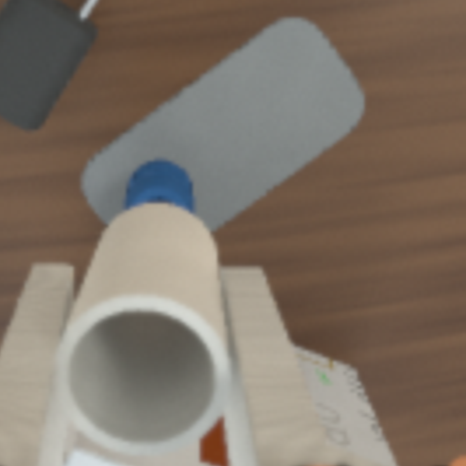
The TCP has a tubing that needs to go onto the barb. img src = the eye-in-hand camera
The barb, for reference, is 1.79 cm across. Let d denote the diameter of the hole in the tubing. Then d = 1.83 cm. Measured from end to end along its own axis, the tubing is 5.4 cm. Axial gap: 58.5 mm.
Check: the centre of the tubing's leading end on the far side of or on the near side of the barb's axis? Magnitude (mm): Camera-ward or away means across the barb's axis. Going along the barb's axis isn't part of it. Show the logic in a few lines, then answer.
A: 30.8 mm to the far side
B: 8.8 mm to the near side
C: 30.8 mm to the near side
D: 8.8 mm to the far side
Leading end at (157, 261), barb at (158, 214)
Gap along the axis ≈ 58.5 mm
Pushed straight on, it lands at (160, 180)
Its miss has a component of 34.4 px to the near side
Scale that way ≈ 3.92 px/mm
Offset = 34.4 / 3.92 = 8.8 mm
Answer: B
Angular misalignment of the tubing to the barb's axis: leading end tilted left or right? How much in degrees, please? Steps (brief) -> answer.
Leading end at (157, 261)
50 mm back along its center line: (143, 366)
If it were straight, that would be at (152, 391)
The difference has a component of 9.5 px left
At about 7.81 px/mm, that's 9.5 / 7.81 = 1.2 mm
Its rear end leans asin(1.2 / 50) = 1° that way, so its leading end points right
Answer: 1 degree right
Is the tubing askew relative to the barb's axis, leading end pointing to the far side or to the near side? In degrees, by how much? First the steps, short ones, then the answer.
If it were straight, the tubing would be seen about 20° from end-on
It's seen about 16° from end-on
Its rear end leans 20 - 16 = 4° to the near side, so its leading end points to the far side
Answer: 4 degrees to the far side
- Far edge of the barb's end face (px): (157, 241)
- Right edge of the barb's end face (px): (187, 215)
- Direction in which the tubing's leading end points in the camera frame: [-0.05, -0.08, 1.00]
